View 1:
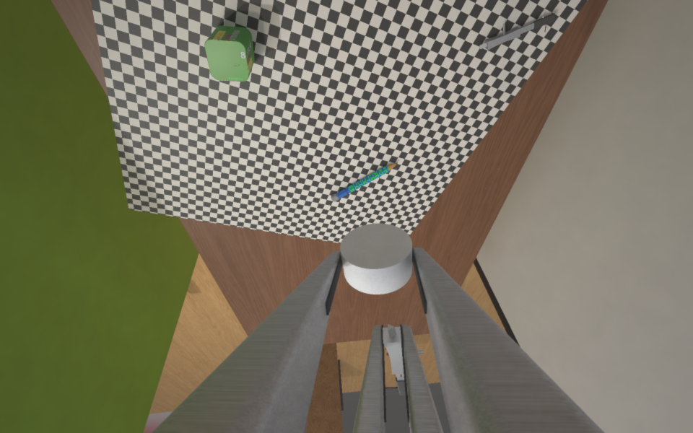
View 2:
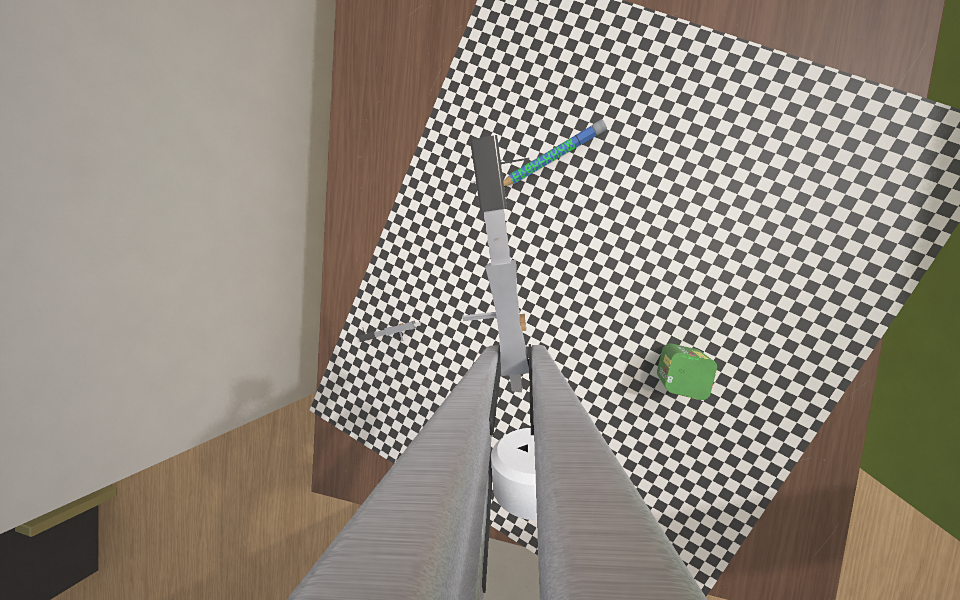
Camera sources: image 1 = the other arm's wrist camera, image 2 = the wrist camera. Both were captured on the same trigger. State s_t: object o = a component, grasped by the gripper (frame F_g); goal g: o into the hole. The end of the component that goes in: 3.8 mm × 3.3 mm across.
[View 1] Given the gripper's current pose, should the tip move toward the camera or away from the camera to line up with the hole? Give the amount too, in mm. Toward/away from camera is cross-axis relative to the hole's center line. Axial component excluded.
away, 8.8 mm

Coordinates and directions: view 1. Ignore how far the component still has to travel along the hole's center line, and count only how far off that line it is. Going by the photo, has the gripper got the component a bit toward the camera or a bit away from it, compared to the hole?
A bit toward the camera, 8.8 mm.

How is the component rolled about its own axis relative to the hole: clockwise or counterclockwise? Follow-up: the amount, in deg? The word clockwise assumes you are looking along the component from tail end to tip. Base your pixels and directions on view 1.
Unclear from this view: probably between 12 degrees clockwise and 22 degrees counterclockwise. A closer look or another angle would help.

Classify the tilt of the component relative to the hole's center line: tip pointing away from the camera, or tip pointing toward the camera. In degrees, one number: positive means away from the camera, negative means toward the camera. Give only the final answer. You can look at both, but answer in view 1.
-5

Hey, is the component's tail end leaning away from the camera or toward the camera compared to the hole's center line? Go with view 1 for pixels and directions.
away

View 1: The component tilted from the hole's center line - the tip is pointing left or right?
left

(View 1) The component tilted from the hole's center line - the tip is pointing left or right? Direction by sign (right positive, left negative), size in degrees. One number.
-5
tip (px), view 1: (389, 327)
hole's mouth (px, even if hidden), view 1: (385, 271)
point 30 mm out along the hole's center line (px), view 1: (388, 315)
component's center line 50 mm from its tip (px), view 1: (401, 374)
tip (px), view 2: (518, 390)
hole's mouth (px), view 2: (524, 448)
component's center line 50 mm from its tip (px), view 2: (496, 228)
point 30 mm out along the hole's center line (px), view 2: (521, 369)
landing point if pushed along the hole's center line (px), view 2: (522, 465)
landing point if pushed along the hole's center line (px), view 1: (387, 286)

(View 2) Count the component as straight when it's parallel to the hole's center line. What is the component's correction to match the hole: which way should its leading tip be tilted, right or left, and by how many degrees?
Left, 5 degrees
